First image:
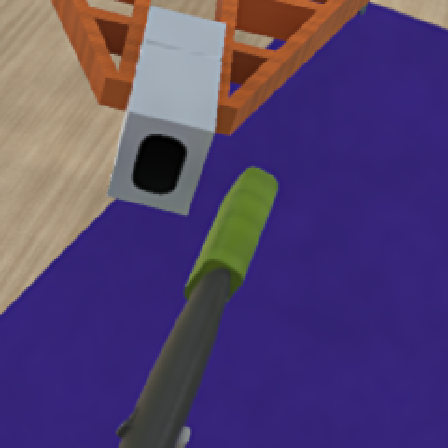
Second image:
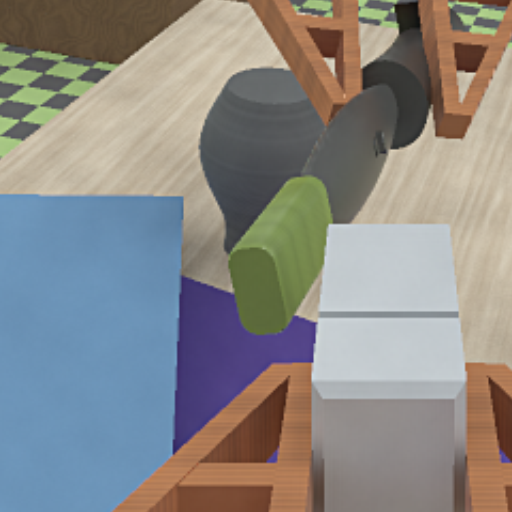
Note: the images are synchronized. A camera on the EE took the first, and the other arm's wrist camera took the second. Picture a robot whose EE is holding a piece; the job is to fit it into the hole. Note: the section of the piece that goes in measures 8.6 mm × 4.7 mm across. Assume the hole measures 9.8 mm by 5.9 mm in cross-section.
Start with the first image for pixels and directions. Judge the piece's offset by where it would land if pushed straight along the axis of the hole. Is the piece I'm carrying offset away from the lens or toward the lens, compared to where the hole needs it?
It's offset away from the lens.
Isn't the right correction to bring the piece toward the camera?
Yes
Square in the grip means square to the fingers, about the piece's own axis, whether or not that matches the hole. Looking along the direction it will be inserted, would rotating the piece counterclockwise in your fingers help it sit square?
Yes
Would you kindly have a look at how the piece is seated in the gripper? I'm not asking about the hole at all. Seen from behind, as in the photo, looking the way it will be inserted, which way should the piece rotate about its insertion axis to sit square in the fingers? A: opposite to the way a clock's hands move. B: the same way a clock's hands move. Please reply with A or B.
A
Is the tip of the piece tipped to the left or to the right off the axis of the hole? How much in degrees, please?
13° right
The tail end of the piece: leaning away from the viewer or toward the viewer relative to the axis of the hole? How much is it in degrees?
0°
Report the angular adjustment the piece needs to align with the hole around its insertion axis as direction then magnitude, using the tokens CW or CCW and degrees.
CCW 12
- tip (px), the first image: (251, 192)
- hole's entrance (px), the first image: (158, 165)
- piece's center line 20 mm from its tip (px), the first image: (203, 309)
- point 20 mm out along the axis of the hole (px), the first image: (138, 286)
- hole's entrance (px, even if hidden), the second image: (388, 300)
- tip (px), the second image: (257, 291)
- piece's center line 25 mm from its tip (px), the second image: (331, 185)
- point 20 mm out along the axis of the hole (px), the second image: (388, 202)
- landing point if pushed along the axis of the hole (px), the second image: (255, 298)
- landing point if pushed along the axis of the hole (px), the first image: (251, 185)
